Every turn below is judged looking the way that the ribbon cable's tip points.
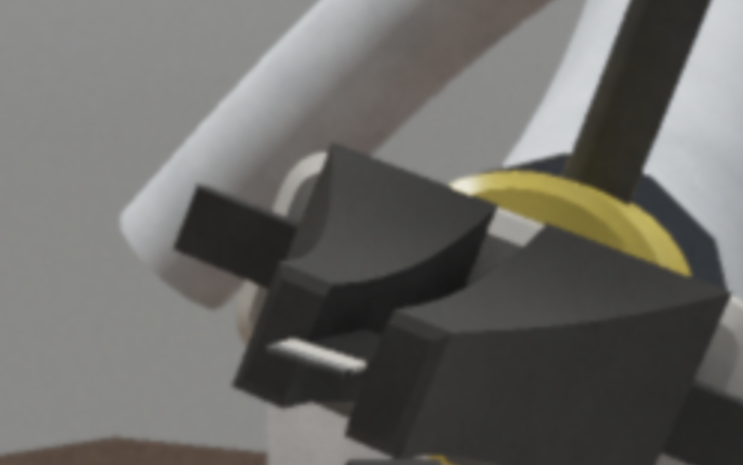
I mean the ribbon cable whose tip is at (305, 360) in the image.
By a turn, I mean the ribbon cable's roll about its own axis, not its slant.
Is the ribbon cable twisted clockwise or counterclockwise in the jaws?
clockwise
